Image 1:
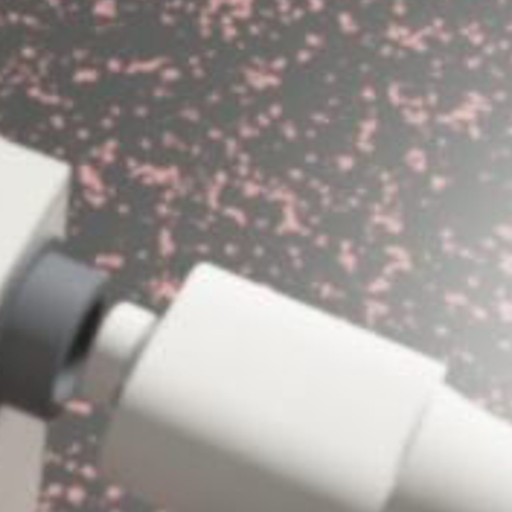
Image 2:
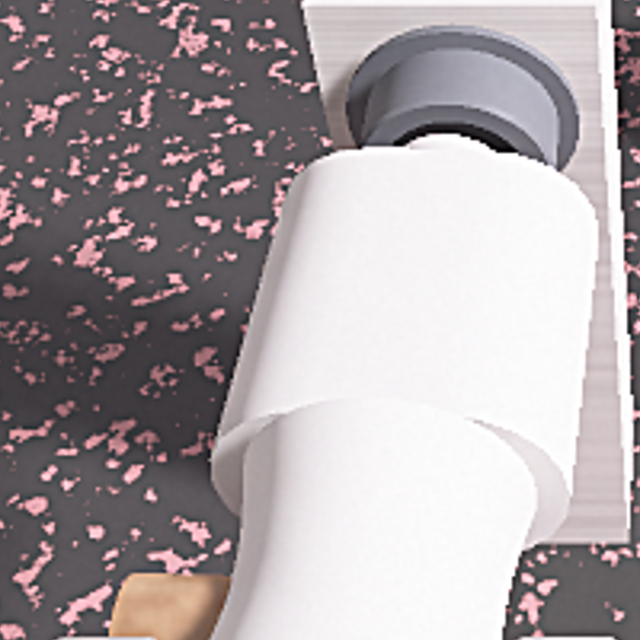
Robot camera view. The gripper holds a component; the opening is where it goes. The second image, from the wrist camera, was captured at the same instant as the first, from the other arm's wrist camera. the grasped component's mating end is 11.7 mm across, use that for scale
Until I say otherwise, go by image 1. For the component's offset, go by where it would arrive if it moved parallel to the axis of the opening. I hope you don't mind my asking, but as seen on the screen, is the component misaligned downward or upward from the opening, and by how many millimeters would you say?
Upward, 1 mm

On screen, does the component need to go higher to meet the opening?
No

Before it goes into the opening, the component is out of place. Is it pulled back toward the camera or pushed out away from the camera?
Pulled back

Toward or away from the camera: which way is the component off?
Toward the camera

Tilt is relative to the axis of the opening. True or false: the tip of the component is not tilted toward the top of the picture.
False

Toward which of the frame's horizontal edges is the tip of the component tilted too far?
Toward the top edge
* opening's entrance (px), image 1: [79, 351]
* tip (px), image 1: [101, 349]
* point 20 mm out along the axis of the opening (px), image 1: [242, 418]
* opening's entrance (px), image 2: [456, 174]
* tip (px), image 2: [451, 178]
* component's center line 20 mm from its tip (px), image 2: [418, 345]
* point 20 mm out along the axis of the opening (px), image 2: [433, 337]
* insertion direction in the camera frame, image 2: [0.00, -0.73, 0.68]
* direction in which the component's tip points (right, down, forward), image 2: [0.04, -0.73, 0.68]
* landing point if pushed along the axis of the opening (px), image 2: [454, 159]
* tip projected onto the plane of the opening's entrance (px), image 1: [81, 341]

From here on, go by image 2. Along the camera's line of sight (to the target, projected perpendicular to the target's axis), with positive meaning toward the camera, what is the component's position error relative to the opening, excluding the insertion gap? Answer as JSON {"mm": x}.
{"mm": 2}

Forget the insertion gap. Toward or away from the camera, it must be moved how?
Away from the camera
